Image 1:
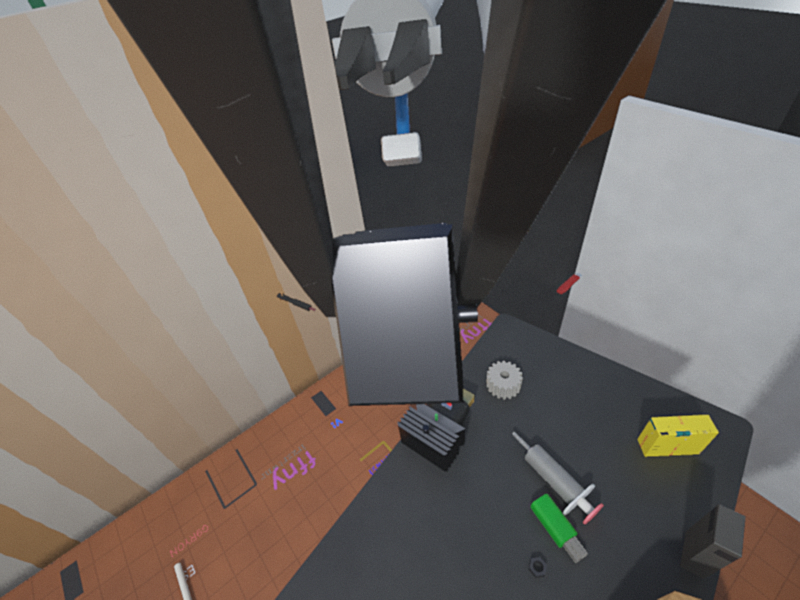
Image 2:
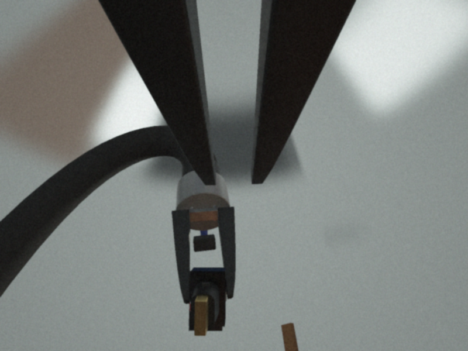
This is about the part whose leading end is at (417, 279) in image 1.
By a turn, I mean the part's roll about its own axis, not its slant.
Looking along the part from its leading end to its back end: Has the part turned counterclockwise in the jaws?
No
